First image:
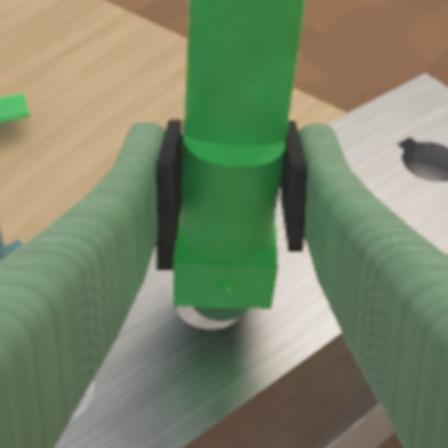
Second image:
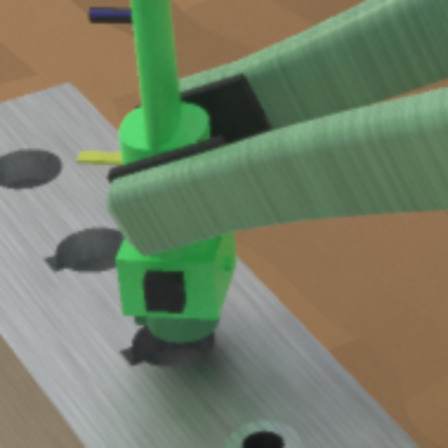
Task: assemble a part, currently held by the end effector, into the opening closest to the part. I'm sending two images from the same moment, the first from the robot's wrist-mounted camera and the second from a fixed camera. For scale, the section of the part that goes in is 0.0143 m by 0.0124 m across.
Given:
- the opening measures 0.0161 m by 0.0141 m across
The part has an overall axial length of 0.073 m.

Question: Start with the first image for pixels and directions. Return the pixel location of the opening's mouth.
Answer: (211, 297)
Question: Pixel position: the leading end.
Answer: (220, 295)
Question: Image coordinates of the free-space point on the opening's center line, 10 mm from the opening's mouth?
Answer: (212, 262)
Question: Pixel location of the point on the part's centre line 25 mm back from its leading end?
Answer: (229, 198)
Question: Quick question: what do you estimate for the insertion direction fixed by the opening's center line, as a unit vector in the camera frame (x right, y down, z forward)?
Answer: [-0.06, 0.73, 0.68]
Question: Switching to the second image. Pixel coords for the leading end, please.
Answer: (184, 322)
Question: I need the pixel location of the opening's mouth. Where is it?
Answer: (173, 341)
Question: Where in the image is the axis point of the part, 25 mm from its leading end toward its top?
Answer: (171, 196)
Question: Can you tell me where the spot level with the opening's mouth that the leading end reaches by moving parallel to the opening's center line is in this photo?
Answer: (185, 335)
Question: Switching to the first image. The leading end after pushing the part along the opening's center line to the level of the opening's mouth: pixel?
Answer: (220, 304)
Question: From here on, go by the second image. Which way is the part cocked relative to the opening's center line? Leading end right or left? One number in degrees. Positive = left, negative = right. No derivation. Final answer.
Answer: -1
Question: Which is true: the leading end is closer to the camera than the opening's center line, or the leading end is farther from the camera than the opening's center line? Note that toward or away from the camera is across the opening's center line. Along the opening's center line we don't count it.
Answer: Farther
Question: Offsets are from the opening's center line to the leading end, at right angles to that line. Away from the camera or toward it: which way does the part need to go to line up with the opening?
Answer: toward
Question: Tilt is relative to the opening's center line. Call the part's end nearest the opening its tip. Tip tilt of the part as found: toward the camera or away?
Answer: As found, the tip is tilted 2° toward the camera.
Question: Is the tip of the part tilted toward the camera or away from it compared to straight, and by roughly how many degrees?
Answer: Toward the camera, 2°
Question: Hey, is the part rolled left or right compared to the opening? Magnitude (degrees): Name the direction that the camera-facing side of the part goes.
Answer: 38° left
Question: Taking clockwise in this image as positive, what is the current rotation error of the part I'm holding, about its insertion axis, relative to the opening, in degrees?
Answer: +38°
